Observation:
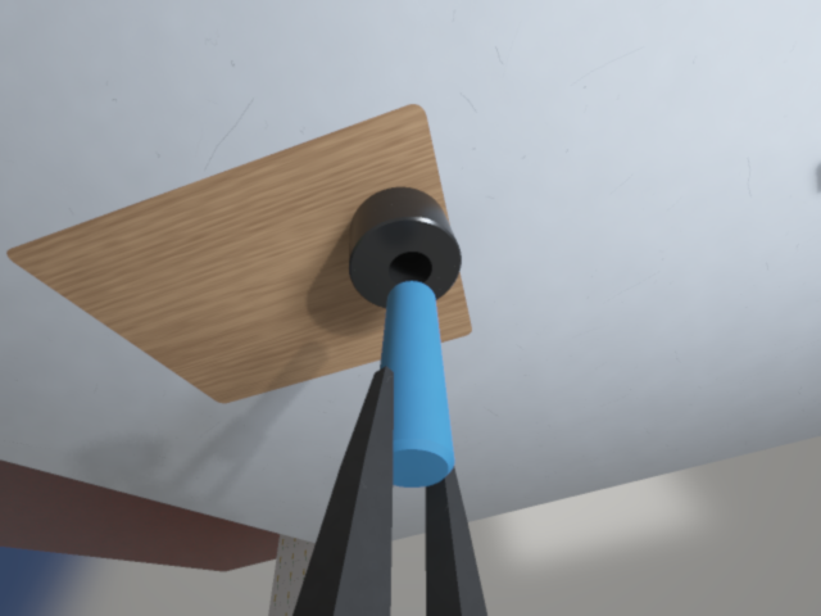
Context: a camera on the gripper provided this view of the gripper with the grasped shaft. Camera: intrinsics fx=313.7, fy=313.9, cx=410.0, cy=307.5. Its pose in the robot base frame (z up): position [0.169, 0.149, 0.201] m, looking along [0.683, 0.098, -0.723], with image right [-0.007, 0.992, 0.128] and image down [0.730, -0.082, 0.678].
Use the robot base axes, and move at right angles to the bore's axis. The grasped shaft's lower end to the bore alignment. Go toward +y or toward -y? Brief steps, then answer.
Move to the right ≈ 3.0 mm, along [-0.17, 0.99, 0.00]
Move further from the camera ≈ 5.9 mm, along [0.99, 0.17, 0.00]
y: 3.0 × 0.99 + 5.9 × 0.17 = 4.0 mm
Final answer: +y
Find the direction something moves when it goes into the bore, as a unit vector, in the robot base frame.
[0.00, 0.00, -1.00]
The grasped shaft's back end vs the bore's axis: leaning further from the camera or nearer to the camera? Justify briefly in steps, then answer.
If it were straight, the grasped shaft would be seen about 42° from end-on
It's seen about 33° from end-on
Its back end leans 42 - 33 = 9° nearer to the camera, so its tip points further from the camera
Final answer: nearer
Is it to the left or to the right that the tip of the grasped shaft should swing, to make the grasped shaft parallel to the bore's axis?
left
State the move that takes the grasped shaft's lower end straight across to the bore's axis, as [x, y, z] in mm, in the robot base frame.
[5.3, 4.0, 0.0]
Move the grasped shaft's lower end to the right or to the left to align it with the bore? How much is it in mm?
3.0 mm right
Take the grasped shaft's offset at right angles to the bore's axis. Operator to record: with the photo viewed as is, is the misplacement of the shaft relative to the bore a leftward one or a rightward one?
Leftward
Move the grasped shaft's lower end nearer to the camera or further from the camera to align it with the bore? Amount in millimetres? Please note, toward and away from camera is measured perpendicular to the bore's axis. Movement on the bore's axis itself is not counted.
5.9 mm further
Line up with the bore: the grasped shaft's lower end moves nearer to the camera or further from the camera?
further
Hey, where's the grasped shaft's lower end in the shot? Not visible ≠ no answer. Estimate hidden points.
[411, 300]
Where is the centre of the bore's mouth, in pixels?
[410, 270]
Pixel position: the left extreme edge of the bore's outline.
[388, 274]
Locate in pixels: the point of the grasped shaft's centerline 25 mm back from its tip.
[411, 329]
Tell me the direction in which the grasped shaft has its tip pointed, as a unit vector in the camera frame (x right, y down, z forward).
[0.00, -0.57, 0.82]
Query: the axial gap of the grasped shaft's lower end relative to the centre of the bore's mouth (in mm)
33.9
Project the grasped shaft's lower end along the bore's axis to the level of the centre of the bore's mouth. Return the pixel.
[404, 263]
